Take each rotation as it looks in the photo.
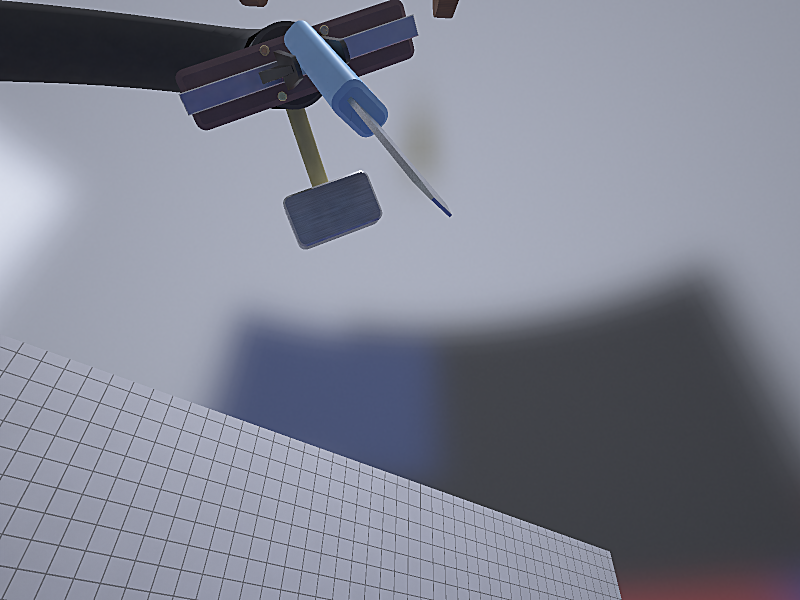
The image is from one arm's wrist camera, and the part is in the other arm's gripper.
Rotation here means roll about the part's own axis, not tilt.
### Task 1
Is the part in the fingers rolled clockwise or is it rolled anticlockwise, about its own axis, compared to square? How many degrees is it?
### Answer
30° anticlockwise
